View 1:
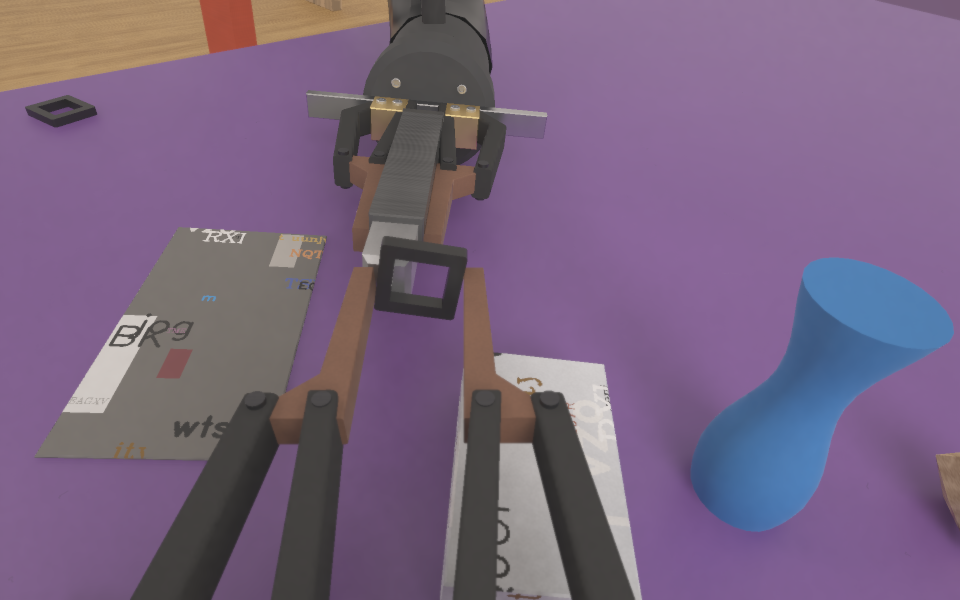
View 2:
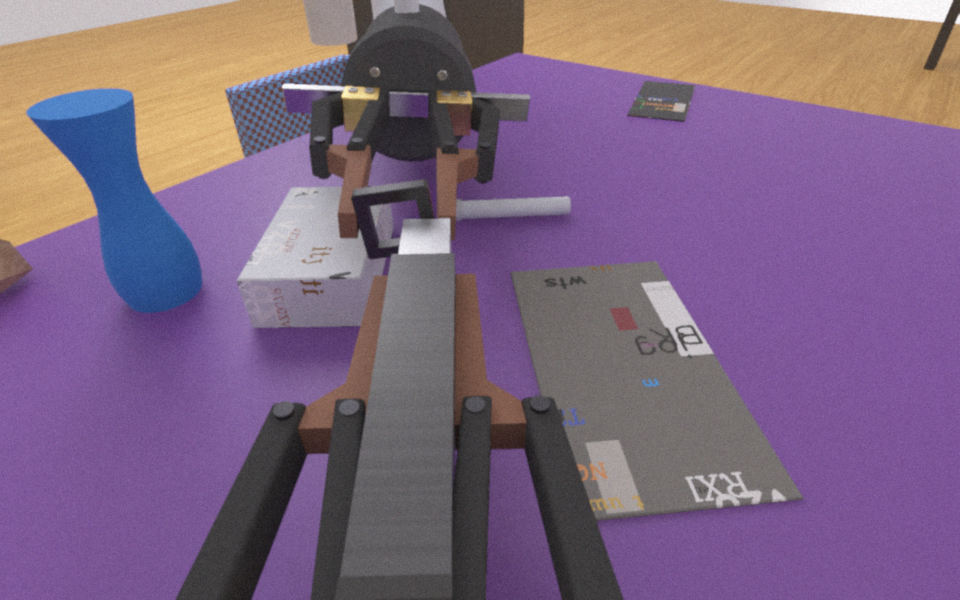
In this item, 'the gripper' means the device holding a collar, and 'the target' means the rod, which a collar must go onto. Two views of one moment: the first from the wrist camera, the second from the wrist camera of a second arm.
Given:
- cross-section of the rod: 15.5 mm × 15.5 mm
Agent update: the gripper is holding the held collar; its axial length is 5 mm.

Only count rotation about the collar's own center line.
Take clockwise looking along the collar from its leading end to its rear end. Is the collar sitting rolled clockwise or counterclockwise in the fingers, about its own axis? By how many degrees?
10 degrees counterclockwise
